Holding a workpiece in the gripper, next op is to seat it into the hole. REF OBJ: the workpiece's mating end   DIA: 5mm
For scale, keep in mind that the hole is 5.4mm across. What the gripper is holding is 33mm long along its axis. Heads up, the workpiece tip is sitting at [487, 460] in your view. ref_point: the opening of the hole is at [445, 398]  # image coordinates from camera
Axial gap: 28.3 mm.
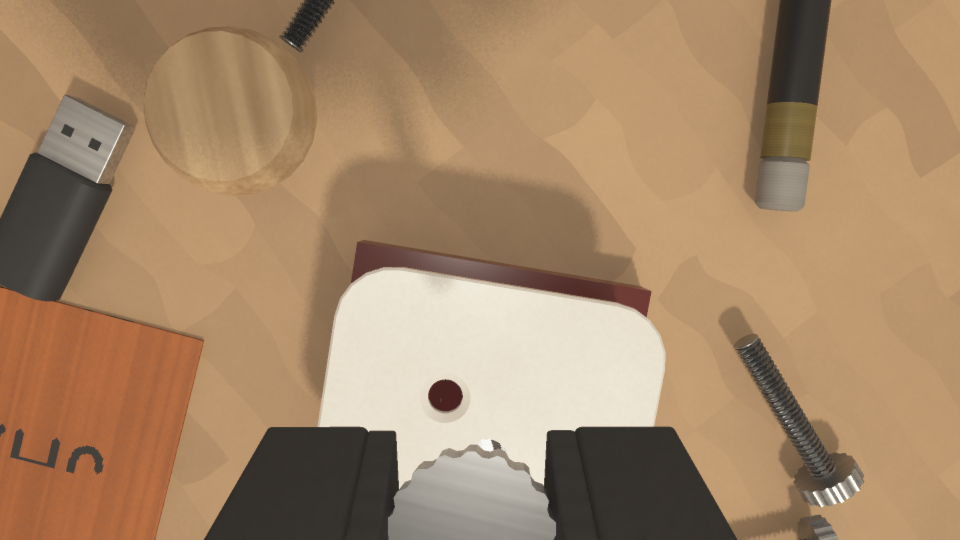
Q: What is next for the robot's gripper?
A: Swing the workpiece's tail end 4° to the right and 11° toward the bottom of the picture, pivoting on its tip. Shift the workpiece 6 mm to the left. Then slide it straight in.
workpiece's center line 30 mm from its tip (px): [473, 528]
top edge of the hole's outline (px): [445, 380]
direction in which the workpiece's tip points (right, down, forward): [0.05, 0.10, 0.99]
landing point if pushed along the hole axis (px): [482, 395]
